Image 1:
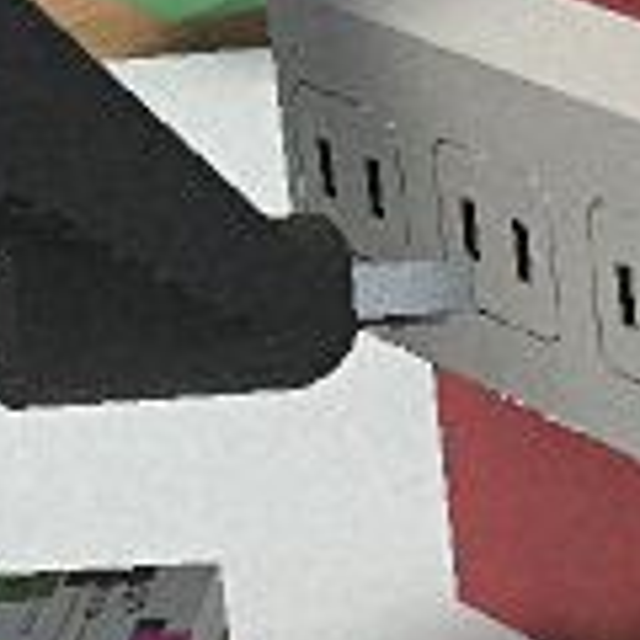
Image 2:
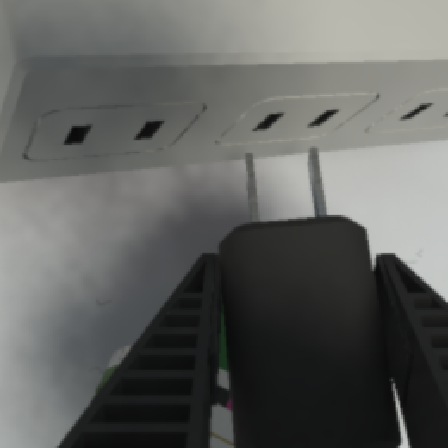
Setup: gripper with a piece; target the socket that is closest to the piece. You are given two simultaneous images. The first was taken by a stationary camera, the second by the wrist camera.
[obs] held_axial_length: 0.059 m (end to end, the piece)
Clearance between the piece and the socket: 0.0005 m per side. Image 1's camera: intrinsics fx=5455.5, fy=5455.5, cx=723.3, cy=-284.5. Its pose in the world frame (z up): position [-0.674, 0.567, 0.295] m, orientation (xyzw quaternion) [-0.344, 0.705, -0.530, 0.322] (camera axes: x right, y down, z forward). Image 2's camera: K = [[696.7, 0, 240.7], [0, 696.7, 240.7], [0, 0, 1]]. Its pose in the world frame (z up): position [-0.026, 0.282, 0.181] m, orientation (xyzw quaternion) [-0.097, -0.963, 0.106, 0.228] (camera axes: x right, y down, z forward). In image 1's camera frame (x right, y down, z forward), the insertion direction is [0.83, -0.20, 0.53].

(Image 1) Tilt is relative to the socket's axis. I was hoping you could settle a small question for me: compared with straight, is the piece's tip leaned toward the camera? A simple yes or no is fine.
Yes
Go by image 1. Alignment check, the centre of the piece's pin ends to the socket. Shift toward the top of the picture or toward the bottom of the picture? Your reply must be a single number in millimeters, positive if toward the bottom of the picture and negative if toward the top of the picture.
-5
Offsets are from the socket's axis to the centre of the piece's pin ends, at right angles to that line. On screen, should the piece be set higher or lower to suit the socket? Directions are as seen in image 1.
higher
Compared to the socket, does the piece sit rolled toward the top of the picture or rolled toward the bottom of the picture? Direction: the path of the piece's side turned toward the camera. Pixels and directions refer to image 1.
up
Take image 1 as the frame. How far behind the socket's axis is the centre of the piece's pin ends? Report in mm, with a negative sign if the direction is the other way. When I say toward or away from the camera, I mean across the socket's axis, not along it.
4
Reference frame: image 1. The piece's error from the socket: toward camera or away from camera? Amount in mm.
Away from camera, 4 mm.
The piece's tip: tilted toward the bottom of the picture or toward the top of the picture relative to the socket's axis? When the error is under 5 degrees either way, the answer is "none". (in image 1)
down
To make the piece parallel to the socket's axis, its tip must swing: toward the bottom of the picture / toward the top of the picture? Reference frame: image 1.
up
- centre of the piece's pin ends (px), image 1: [457, 292]
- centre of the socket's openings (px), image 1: [495, 240]
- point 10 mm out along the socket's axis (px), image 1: [428, 260]
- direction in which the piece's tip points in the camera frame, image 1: [0.94, -0.02, 0.35]
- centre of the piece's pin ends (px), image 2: [280, 157]
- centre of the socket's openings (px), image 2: [296, 120]
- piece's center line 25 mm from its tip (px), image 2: [295, 274]
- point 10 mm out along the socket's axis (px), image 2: [309, 168]
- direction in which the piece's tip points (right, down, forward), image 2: [-0.09, -0.92, 0.38]
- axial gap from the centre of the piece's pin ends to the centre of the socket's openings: 5 mm
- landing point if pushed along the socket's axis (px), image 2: [274, 132]
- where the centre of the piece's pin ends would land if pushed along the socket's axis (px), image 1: [493, 281]
